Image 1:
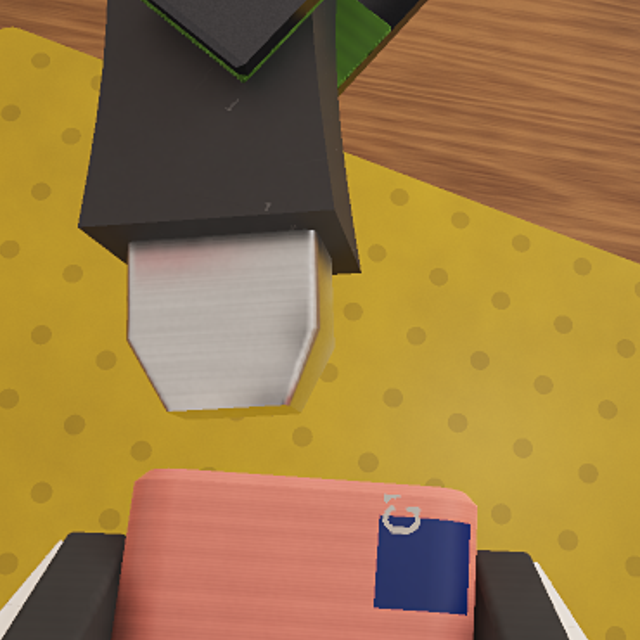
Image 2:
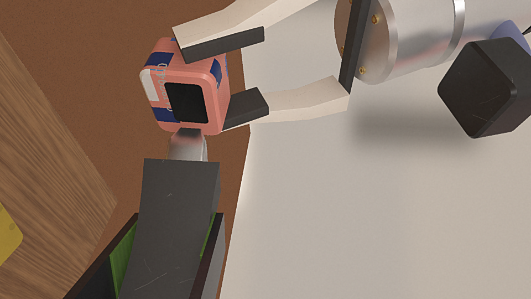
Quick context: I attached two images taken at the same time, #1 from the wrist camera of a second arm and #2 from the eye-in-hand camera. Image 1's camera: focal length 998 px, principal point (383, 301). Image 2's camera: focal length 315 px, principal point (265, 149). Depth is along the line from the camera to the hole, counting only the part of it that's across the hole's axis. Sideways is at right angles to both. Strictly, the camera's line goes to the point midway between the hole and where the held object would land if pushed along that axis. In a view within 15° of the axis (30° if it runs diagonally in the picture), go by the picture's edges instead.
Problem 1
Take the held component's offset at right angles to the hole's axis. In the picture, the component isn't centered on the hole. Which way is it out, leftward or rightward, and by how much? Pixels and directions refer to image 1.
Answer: Leftward, 14 mm
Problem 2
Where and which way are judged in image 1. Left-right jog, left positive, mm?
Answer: -14 mm
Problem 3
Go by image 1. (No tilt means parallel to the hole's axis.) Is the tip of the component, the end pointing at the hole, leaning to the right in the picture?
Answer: Yes
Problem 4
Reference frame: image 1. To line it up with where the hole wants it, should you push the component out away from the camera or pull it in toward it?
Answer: Push out
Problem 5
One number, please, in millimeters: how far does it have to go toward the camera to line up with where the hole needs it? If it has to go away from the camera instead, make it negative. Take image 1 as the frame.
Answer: -1 mm
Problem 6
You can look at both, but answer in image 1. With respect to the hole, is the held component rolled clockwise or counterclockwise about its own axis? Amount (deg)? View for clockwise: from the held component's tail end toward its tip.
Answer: 6.4° clockwise
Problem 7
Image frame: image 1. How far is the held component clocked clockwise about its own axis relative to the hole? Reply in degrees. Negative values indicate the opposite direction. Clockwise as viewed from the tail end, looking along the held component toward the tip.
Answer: 6.4
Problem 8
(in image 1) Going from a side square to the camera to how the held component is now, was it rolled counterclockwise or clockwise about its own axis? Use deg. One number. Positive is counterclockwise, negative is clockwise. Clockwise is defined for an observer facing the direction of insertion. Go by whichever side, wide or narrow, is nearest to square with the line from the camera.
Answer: -12.9
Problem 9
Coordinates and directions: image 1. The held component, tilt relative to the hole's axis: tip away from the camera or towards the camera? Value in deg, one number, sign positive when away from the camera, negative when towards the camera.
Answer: 5.9
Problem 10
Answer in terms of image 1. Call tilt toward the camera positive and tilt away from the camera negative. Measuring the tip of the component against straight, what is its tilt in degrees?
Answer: -5.9°
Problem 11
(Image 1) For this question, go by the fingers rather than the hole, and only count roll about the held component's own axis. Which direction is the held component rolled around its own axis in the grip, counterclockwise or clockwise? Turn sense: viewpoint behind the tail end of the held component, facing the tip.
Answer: Clockwise
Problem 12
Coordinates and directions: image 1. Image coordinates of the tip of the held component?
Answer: (235, 412)
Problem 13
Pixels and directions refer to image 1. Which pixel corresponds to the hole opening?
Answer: (329, 495)
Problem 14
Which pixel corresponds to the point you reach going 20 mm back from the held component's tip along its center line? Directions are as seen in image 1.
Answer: (234, 269)
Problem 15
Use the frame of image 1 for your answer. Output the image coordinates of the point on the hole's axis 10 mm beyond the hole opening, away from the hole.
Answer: (335, 422)
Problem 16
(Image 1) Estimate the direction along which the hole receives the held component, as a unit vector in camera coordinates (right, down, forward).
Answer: [-0.07, 0.94, -0.33]
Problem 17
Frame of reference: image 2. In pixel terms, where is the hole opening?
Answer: (187, 104)
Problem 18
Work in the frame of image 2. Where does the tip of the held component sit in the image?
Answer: (192, 137)
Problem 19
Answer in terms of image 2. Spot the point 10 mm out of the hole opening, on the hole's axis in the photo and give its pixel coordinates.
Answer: (182, 118)
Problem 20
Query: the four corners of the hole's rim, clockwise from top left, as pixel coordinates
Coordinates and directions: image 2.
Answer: (162, 81), (201, 84), (209, 124), (175, 121)
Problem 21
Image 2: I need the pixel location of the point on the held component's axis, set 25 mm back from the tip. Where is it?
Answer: (185, 181)
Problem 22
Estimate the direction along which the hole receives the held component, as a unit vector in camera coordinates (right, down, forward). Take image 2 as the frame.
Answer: [0.11, -0.79, 0.61]
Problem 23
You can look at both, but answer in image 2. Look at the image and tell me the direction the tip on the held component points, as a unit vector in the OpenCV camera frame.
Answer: [0.00, -0.85, 0.52]
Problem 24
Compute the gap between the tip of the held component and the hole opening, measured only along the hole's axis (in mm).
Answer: 10
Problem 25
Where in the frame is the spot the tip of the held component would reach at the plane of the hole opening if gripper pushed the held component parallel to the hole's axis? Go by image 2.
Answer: (196, 123)
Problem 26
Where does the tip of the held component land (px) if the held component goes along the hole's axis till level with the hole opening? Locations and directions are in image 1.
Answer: (227, 485)
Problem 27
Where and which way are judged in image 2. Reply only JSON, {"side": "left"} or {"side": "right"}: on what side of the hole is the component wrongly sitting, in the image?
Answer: {"side": "right"}
